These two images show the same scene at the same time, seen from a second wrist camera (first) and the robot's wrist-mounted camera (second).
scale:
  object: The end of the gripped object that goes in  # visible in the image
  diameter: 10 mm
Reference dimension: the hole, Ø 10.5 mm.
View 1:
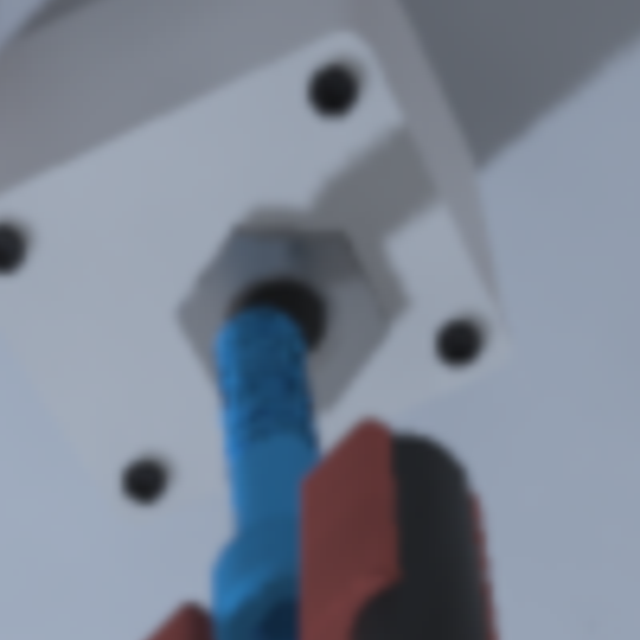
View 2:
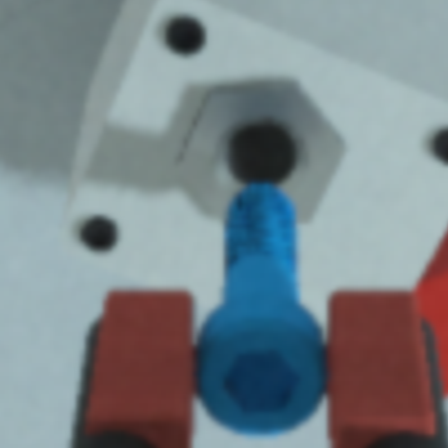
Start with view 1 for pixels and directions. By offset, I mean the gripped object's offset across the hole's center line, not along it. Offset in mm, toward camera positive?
2.5 mm
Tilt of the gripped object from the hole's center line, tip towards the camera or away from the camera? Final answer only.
towards
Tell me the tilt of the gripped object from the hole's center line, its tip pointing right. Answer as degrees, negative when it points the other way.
-4
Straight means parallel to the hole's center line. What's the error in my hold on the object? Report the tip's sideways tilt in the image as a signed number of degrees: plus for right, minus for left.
-4°
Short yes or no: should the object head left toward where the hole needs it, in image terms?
No
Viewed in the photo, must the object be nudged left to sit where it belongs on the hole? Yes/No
No
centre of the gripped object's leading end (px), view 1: [258, 347]
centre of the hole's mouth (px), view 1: [283, 327]
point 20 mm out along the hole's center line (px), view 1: [285, 411]
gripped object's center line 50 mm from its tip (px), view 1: [297, 623]
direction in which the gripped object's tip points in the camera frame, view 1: [-0.09, -0.63, 0.77]
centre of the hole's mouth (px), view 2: [261, 160]
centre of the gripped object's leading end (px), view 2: [260, 215]
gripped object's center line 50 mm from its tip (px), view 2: [261, 375]
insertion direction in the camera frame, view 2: [-0.01, -0.56, 0.83]
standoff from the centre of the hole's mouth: 9.8 mm
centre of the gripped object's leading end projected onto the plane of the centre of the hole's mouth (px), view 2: [260, 184]
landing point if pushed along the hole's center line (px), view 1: [258, 307]
